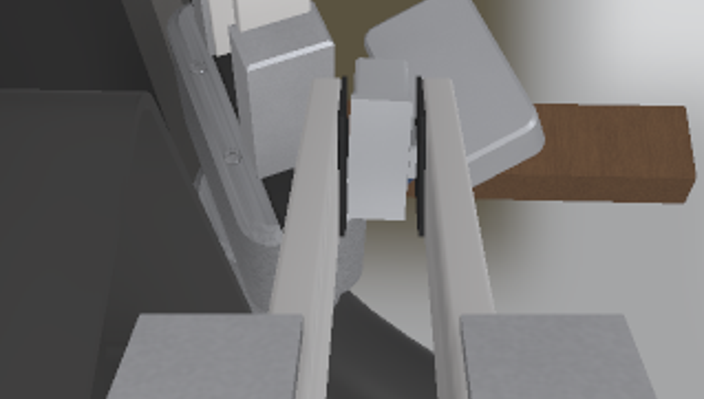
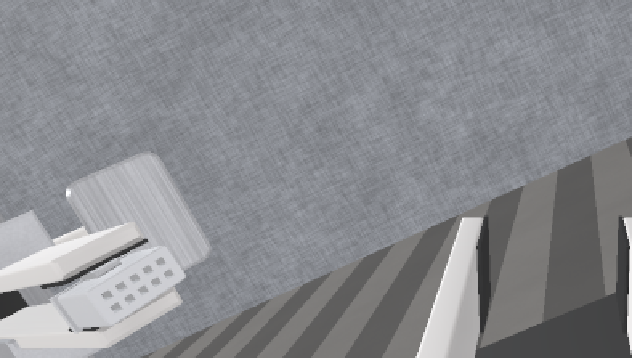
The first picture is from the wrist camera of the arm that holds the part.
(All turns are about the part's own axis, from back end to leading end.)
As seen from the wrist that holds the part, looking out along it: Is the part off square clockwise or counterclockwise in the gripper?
clockwise
